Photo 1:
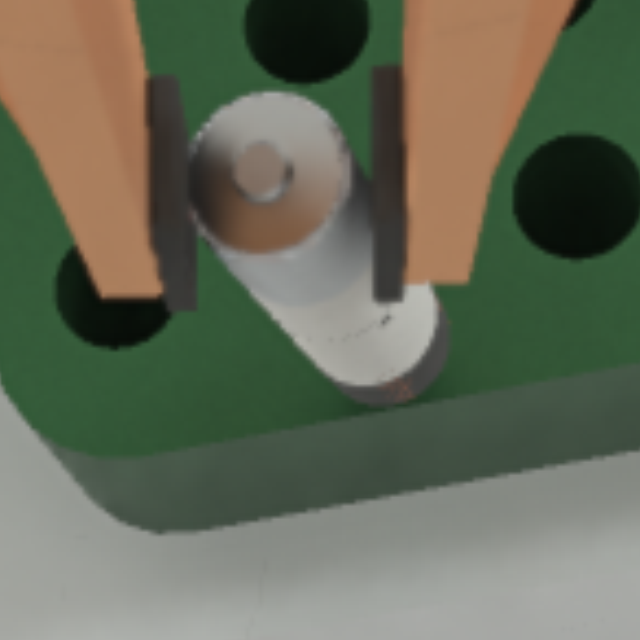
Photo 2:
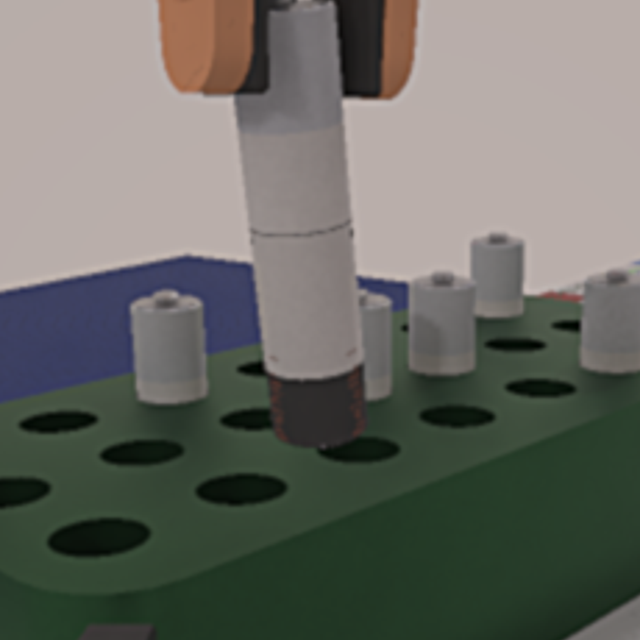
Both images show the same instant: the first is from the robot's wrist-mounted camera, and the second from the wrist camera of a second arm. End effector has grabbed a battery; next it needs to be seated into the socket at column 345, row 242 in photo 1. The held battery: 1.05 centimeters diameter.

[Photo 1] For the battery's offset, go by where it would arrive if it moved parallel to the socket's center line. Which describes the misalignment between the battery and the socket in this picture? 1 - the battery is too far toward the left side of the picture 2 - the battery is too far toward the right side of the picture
2

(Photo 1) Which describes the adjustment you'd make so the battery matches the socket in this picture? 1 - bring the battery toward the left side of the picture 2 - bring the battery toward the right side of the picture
1

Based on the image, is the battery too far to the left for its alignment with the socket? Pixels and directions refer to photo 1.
No

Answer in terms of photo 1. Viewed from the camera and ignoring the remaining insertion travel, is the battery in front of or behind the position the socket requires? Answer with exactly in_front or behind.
in_front

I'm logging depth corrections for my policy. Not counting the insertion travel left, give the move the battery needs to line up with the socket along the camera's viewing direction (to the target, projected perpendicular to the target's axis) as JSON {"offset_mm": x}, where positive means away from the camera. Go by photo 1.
{"offset_mm": 12.0}

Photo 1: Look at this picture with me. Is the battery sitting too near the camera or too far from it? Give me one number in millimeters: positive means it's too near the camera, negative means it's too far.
+12.0 mm

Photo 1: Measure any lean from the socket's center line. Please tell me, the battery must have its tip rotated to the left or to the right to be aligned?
To the left.

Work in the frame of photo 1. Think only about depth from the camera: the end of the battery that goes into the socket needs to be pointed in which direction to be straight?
Toward the camera

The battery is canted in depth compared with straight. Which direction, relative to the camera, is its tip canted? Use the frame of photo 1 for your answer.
Away from the camera
